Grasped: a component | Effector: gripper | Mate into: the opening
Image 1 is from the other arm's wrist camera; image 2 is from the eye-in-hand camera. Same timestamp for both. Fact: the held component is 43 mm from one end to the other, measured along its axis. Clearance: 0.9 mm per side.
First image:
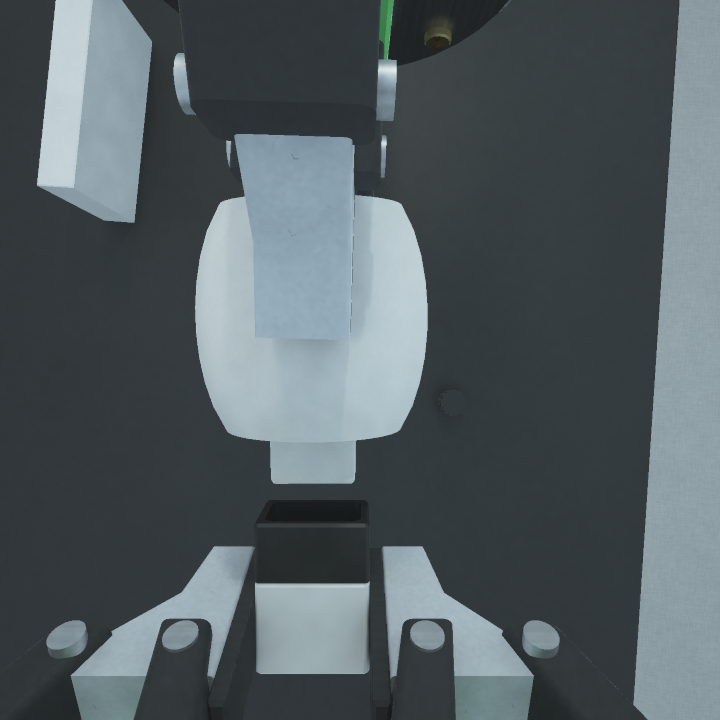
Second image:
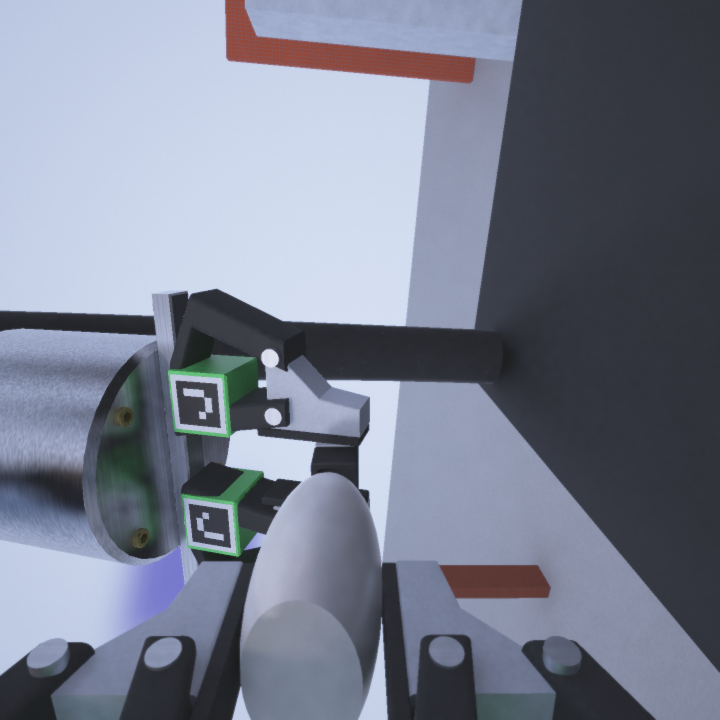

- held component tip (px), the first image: (314, 476)
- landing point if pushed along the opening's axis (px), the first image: (315, 510)
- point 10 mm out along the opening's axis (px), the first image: (314, 450)
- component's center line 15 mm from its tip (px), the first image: (313, 385)
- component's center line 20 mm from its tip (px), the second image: (322, 572)
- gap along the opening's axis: 6 mm

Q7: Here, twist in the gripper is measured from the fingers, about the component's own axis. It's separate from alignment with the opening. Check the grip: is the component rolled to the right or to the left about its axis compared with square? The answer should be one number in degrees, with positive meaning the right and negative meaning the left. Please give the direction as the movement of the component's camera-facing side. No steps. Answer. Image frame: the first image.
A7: 0
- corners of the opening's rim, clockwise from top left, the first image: (273, 501), (360, 501), (360, 521), (263, 521)

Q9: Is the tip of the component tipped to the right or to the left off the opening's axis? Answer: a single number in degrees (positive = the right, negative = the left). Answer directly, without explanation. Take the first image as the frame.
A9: 0
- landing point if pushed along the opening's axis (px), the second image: (335, 497)
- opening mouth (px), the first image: (314, 511)
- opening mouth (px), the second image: (335, 497)

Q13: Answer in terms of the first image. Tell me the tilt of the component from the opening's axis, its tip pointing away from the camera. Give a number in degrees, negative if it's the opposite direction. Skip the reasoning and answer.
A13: 3

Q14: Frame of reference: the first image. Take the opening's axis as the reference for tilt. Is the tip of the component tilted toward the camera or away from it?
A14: away
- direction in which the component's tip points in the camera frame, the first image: [0.00, 0.99, 0.11]
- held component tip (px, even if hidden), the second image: (334, 511)
